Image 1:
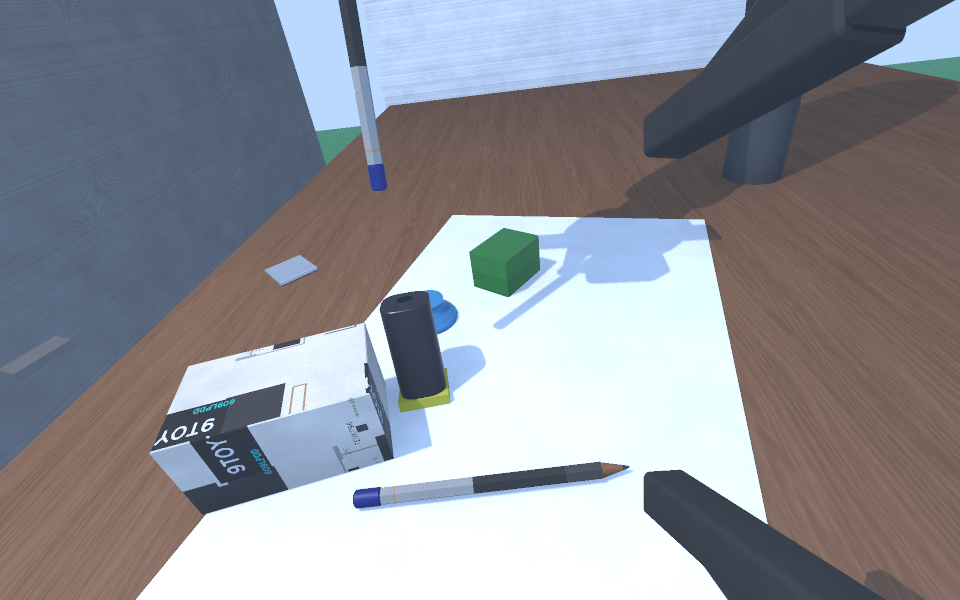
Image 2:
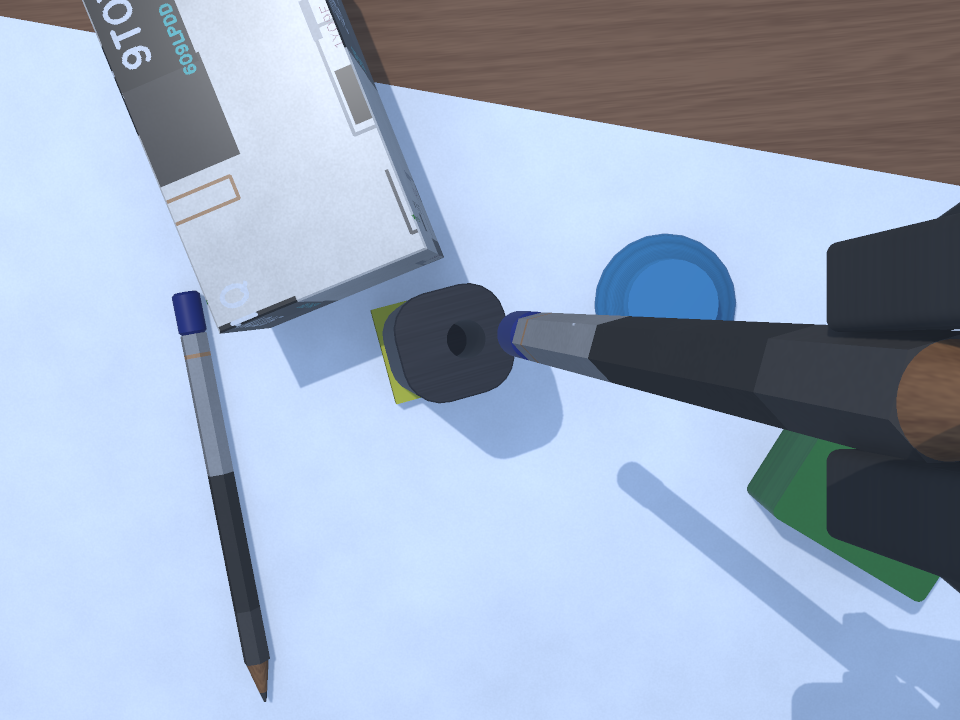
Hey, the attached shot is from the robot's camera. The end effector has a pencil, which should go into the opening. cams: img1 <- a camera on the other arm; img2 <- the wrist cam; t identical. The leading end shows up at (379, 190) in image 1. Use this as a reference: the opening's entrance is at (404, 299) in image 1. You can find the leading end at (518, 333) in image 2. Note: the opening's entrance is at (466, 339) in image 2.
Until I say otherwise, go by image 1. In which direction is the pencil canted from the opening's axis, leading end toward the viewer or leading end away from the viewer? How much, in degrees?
0°
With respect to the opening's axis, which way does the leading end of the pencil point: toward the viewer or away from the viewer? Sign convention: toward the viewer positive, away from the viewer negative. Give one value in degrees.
0
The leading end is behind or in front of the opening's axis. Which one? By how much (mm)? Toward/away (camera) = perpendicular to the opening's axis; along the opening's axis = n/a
1.3 mm behind
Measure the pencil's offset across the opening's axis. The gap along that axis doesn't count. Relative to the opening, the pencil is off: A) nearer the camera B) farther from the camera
B
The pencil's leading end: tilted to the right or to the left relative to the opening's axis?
left
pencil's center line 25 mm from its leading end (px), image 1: (372, 144)
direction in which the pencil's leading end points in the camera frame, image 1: [0.09, 0.93, 0.37]
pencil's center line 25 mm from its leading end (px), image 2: (549, 338)
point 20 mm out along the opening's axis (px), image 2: (477, 338)
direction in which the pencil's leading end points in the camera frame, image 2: [-0.18, -0.06, 0.98]
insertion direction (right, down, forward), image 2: [-0.15, -0.01, 0.99]
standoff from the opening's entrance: 68.2 mm
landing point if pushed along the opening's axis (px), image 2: (470, 338)
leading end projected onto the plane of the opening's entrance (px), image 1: (404, 298)
